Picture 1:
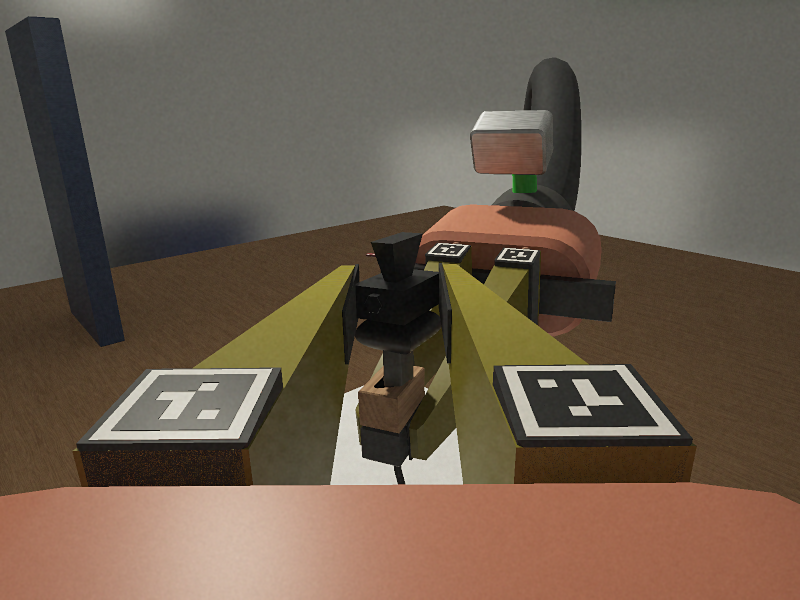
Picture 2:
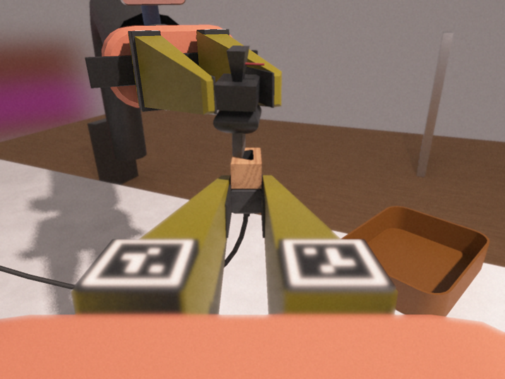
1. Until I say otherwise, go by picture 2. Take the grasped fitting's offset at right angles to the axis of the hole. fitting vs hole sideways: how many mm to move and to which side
3.5 mm, right

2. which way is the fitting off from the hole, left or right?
left

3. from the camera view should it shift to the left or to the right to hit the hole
to the right

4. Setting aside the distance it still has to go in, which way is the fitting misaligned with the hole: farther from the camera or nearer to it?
Farther

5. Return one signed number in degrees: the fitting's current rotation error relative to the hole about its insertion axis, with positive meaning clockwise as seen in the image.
5

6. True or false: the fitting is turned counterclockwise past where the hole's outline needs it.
False

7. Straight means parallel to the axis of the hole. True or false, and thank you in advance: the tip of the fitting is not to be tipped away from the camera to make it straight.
True

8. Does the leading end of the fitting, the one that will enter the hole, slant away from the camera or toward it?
away

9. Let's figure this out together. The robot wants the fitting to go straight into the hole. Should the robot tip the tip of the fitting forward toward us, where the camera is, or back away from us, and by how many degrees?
Forward toward us, 4 degrees.
